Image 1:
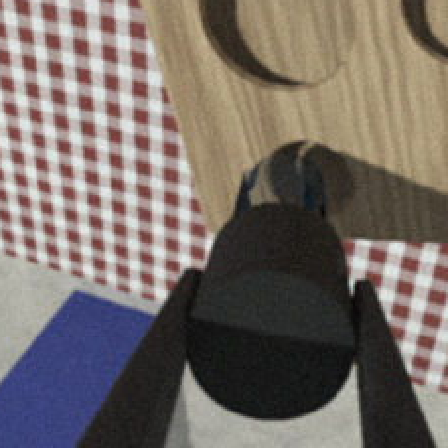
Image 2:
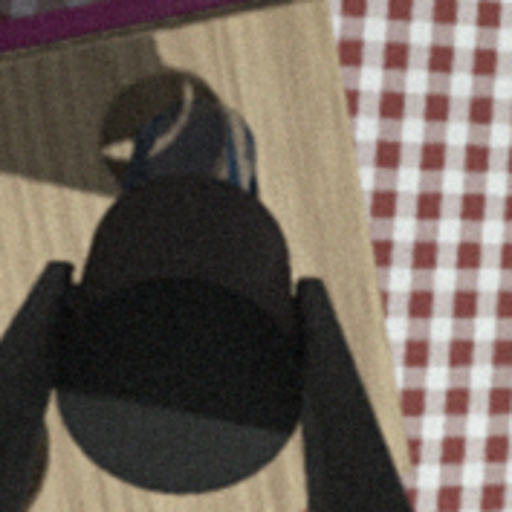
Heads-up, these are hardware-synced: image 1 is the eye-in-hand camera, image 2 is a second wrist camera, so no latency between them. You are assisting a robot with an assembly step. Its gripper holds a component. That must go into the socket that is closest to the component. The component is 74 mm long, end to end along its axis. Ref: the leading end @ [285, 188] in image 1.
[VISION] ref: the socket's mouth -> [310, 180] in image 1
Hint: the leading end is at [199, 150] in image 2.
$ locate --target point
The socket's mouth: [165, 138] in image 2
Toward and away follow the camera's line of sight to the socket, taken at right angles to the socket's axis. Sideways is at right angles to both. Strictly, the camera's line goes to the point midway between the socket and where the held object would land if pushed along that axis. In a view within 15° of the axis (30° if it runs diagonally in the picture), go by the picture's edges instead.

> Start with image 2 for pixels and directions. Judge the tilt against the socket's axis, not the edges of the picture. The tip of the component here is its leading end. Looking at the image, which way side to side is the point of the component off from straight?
Right

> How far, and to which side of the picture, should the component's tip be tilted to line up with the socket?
15° to the left

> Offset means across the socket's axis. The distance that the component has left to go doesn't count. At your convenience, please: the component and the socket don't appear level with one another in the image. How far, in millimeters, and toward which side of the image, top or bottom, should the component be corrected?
Toward the top, 1.2 mm

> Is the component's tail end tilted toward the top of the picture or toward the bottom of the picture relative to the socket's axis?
down

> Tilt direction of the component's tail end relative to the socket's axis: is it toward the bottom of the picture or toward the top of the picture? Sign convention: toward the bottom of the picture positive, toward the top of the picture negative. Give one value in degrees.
13

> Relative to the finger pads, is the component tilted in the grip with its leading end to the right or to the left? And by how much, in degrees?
0 degrees
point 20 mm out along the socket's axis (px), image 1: [291, 220]
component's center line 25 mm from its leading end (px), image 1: [281, 227]
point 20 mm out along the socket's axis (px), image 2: [185, 159]
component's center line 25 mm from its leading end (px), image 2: [194, 209]
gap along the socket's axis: 7.6 mm
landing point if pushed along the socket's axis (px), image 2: [191, 143]
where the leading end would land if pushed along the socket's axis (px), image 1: [292, 174]

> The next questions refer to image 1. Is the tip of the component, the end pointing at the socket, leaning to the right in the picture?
No

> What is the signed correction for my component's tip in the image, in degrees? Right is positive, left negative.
9°
